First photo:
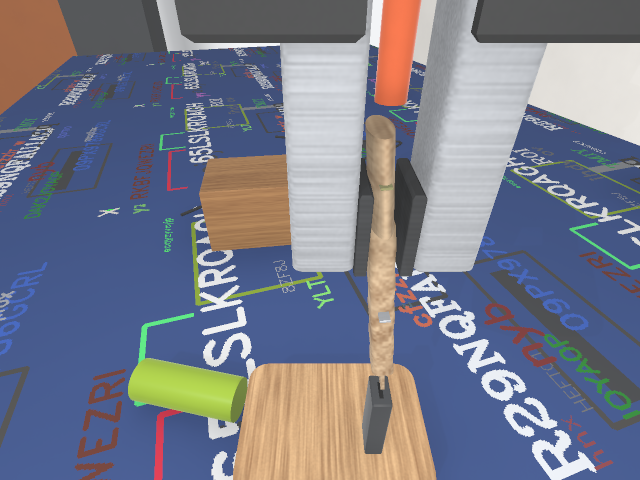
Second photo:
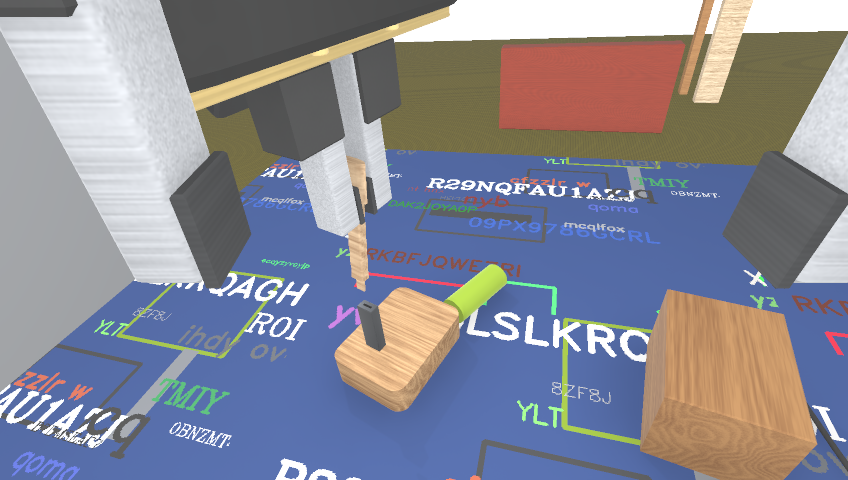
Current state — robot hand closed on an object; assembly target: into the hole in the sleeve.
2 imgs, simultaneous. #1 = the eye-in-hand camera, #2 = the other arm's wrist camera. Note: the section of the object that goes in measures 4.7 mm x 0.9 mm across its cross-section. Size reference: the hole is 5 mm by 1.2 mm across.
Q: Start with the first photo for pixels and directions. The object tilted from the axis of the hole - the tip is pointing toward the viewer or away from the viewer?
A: toward
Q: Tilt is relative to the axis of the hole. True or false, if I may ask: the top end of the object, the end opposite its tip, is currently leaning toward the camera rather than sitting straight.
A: False
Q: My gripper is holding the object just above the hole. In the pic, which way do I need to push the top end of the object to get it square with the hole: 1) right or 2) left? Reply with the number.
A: 1
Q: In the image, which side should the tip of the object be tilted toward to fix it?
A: Left
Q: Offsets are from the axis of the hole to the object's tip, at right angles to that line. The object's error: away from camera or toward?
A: Toward the camera.
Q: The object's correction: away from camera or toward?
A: Away from the camera.
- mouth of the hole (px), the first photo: [380, 389]
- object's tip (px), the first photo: [381, 381]
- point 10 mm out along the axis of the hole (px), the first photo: [384, 369]
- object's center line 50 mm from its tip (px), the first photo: [380, 218]
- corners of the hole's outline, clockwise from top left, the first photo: [377, 381], [381, 381], [383, 398], [379, 398]
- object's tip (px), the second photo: [361, 289]
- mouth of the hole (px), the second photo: [367, 305]
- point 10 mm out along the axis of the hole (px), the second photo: [364, 291]
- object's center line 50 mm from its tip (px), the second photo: [354, 198]
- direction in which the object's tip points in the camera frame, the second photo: [-0.02, 0.83, 0.56]
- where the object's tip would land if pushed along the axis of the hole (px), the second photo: [364, 302]
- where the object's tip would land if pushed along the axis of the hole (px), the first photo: [377, 399]
